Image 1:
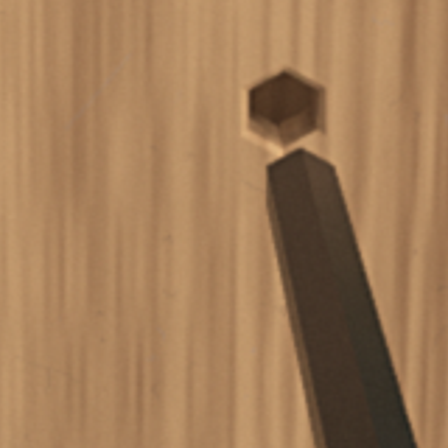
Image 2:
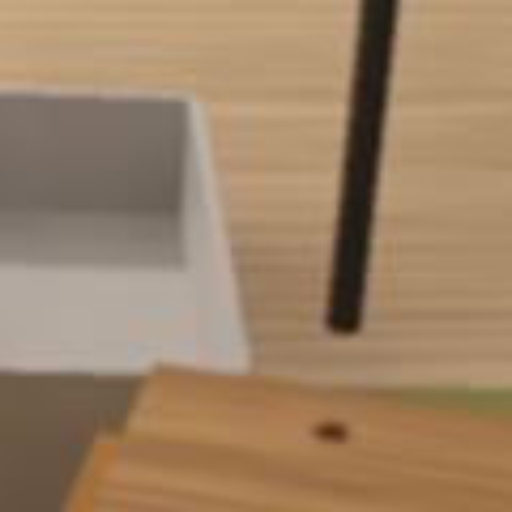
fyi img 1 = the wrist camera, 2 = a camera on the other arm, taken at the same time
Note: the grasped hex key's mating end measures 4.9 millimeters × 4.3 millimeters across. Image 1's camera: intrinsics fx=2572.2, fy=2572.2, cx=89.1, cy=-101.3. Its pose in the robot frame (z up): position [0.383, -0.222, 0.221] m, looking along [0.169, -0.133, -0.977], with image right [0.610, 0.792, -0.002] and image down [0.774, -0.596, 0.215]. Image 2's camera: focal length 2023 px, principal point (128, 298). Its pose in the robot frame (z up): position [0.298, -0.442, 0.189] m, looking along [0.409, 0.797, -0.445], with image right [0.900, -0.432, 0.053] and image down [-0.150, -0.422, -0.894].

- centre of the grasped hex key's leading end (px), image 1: (299, 182)
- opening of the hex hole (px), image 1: (283, 111)
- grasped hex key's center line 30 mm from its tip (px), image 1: (346, 372)
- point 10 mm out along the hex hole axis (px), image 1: (294, 157)
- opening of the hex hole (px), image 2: (332, 431)
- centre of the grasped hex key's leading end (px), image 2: (342, 329)
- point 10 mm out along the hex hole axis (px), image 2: (340, 366)
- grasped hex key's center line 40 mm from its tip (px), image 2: (375, 40)
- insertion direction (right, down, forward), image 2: [-0.05, 0.89, 0.44]
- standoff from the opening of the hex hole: 16 mm
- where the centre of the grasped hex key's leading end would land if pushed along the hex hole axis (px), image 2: (331, 431)
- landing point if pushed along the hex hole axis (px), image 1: (281, 109)
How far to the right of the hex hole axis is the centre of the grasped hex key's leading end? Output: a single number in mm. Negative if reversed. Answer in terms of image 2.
0
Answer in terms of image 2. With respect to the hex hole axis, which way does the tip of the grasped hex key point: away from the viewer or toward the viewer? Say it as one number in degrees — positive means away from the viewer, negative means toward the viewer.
0
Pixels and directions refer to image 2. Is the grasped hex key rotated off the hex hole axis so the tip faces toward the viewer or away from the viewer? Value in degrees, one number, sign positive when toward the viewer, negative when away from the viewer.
0
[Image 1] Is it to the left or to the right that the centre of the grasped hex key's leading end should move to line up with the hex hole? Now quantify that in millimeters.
0 mm
